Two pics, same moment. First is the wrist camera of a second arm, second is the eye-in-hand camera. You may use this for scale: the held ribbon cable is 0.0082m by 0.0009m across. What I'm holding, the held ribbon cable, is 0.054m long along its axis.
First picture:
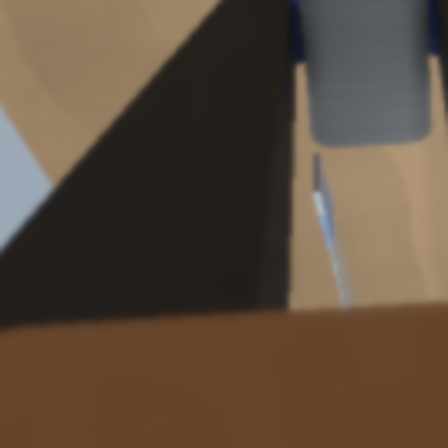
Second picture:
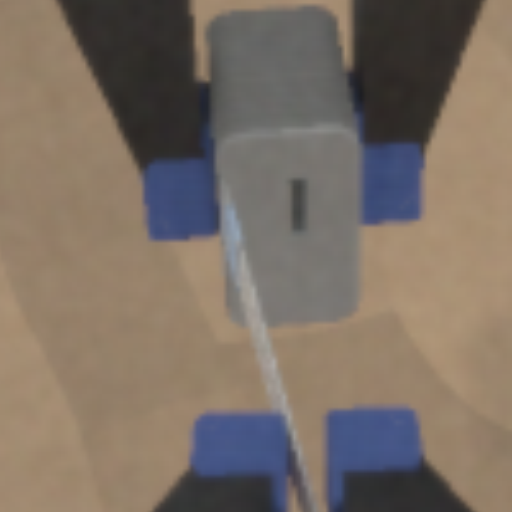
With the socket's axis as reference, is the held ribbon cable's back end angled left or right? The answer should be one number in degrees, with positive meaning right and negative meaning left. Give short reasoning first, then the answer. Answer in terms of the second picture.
Tip at [223, 206]
30 mm back along its center line: [279, 404]
If it were straight, that would be at [240, 405]
The difference has a component of 38.6 px right
At about 9.82 px/mm, that's 38.6 / 9.82 = 3.9 mm
Its back end leans asin(3.9 / 30) = 7° that way, so its tip points left
So: 7
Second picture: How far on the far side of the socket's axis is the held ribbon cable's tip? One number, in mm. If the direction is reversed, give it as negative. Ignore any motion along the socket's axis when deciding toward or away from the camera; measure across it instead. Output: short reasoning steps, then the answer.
The second picture: tip at [223, 206], socket at [298, 207]
The first picture: tip at [316, 172], socket at [376, 94]
Let g be the gap along the axis, d the offset away from the second picture's camera, and s the offset to the right in the second picture
s ≈ -8.8 mm
In the second picture it looks -1.3 mm out along the axis: 0.68 g + 0.73 d + 0.02 s = -1.3
In the first picture it looks 10.3 mm out along the axis: 0.81 g - 0.59 d + 0.02 s = 10.3
Solving: g = 7.0 mm, d = -8.1 mm
So: -8.1
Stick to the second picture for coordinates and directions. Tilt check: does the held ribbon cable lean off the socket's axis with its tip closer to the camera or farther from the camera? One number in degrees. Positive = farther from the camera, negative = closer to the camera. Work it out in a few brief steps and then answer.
If it were straight, the held ribbon cable would be seen about 43° from end-on
It's seen about 45° from end-on
Its back end leans 45 - 43 = 2° farther from the camera, so its tip points closer to the camera
So: -2
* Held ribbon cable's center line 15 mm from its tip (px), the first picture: [336, 251]
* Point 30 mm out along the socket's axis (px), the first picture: [384, 254]
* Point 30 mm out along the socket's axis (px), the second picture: [323, 395]
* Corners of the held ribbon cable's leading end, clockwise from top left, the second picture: [217, 180], [225, 179], [228, 230], [221, 232]
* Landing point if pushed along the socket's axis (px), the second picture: [219, 165]
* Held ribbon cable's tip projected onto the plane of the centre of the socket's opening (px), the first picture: [313, 131]
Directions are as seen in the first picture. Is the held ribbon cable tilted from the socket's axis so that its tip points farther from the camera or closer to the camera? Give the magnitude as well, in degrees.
1° closer
